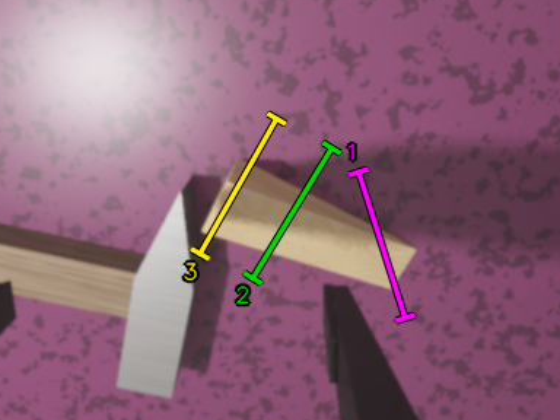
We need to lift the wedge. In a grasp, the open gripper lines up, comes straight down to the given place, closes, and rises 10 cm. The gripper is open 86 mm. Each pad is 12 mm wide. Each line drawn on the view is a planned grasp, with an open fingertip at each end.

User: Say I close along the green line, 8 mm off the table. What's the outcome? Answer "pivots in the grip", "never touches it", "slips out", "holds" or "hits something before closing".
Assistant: holds
